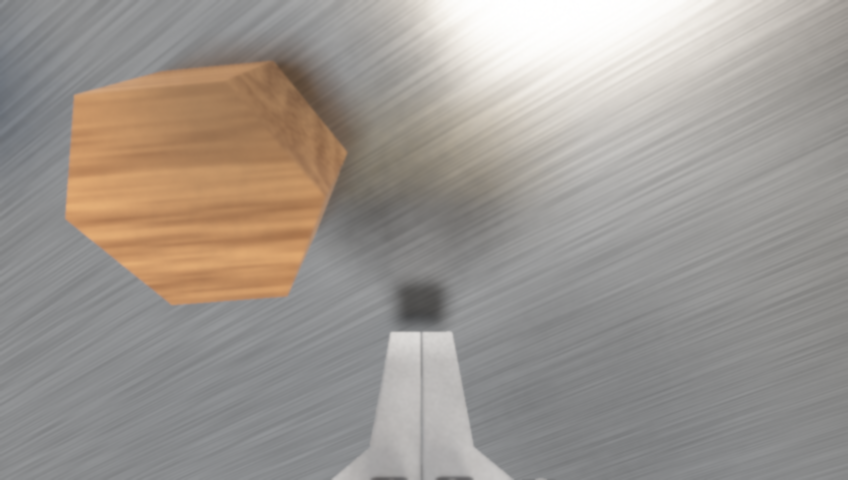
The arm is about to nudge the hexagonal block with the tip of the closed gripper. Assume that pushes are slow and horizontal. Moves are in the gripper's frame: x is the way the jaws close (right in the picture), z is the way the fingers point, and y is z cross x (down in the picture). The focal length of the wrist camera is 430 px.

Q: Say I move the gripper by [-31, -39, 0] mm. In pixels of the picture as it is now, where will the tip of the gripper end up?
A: [279, 227]

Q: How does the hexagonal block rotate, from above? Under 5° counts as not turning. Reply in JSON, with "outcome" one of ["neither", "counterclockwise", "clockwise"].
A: {"outcome": "neither"}
